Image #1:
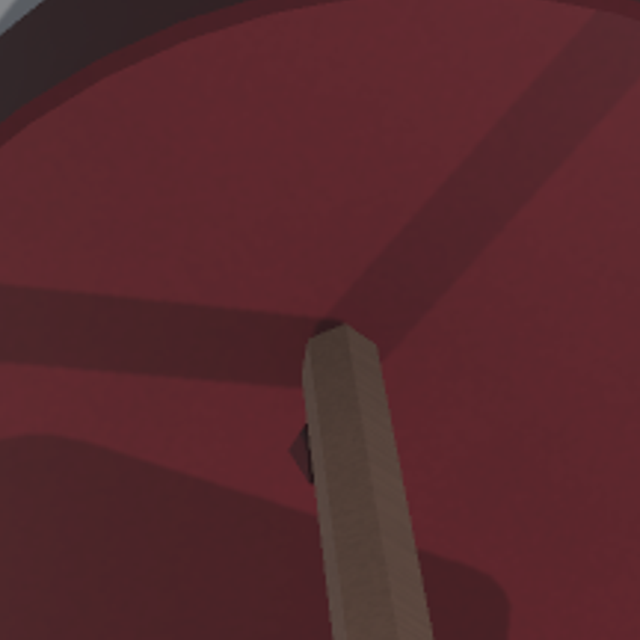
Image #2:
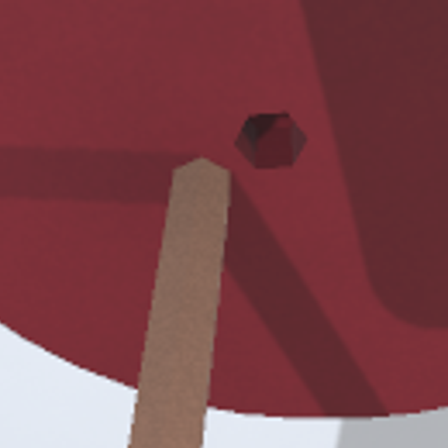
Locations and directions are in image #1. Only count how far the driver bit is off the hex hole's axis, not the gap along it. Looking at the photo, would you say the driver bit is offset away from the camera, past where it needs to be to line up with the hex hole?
No
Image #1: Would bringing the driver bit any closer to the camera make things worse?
Yes
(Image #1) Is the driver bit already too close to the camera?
Yes
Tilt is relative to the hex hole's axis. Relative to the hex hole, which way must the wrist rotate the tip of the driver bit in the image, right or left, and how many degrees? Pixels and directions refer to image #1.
Right, 2 degrees
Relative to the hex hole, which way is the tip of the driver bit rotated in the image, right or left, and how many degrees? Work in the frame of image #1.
Left, 2 degrees
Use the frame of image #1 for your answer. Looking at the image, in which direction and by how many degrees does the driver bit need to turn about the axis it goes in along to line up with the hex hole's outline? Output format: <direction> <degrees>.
clockwise 22
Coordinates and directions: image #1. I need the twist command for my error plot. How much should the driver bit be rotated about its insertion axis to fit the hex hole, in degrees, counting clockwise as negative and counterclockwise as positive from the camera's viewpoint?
-22°
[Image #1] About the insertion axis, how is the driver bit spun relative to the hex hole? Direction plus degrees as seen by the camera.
CCW 22°
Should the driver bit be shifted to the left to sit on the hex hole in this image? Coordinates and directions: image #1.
Yes
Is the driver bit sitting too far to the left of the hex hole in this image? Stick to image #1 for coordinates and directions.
No
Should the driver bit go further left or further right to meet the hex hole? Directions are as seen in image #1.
left
